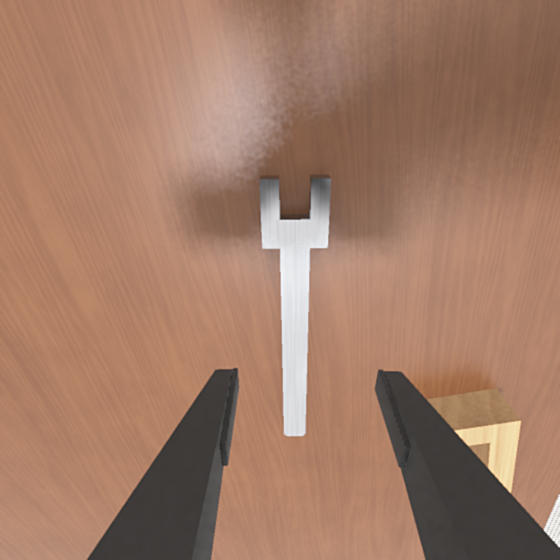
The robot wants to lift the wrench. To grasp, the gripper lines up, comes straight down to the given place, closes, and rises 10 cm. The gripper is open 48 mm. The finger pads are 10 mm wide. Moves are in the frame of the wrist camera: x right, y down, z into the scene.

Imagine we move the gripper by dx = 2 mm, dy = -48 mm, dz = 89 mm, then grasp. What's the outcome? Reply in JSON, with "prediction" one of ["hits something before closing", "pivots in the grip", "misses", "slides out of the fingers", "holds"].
{"prediction": "holds"}

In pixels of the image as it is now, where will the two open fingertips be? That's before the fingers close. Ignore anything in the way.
(258, 257) and (337, 258)
